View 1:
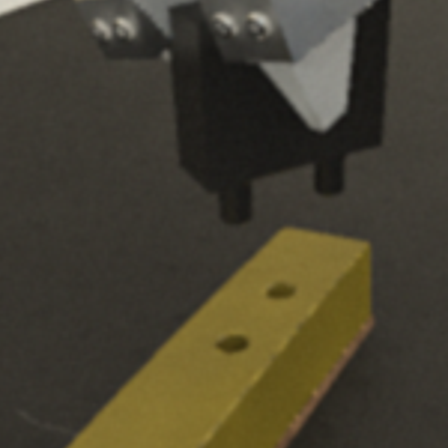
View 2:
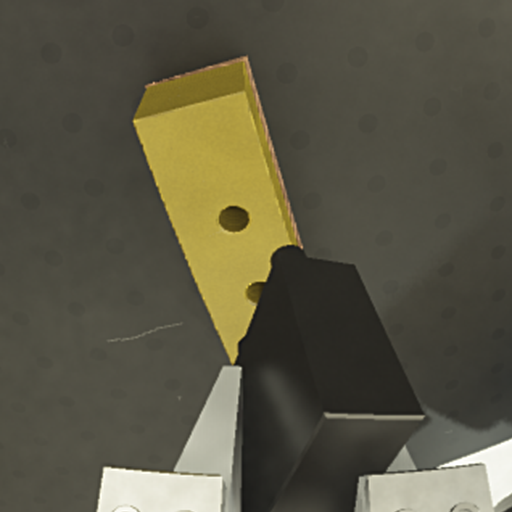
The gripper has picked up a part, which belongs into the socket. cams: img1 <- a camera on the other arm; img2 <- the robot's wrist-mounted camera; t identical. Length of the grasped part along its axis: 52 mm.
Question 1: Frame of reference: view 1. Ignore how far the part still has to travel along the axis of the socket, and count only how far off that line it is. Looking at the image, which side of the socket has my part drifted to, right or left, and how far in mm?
Right, 9 mm

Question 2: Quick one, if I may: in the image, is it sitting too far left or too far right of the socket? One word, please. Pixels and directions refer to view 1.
right

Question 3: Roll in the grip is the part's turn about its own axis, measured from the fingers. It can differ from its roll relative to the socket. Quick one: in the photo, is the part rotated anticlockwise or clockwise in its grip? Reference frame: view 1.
It's rotated clockwise in its grip.

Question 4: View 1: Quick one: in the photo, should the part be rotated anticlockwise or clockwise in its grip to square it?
It should be rotated anticlockwise in its grip.

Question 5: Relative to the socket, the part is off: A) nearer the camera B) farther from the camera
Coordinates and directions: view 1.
B

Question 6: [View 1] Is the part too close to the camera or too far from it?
Too far

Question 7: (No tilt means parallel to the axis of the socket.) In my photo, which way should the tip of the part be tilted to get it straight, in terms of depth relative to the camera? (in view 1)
Toward the camera

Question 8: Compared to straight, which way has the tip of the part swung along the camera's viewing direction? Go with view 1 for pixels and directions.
Away from the camera

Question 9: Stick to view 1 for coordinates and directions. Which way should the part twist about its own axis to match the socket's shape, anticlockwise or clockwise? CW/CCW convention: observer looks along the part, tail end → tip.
anticlockwise

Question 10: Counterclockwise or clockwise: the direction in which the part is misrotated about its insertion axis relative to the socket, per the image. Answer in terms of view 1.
clockwise
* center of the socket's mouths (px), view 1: [257, 314]
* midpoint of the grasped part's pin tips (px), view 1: [283, 203]
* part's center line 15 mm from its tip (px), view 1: [282, 148]
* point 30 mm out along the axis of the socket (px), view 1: [246, 210]
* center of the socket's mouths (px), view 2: [247, 259]
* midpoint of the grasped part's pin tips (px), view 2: [269, 303]
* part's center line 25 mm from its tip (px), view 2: [290, 386]
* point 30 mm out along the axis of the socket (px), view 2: [250, 333]
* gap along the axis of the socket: 29 mm
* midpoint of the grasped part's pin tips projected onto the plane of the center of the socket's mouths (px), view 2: [263, 232]
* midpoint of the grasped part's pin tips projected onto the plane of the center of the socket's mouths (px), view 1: [291, 305]

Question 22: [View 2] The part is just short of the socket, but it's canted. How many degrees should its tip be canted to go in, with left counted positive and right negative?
-5°

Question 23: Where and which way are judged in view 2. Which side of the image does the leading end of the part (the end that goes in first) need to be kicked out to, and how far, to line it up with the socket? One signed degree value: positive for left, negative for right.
-5°
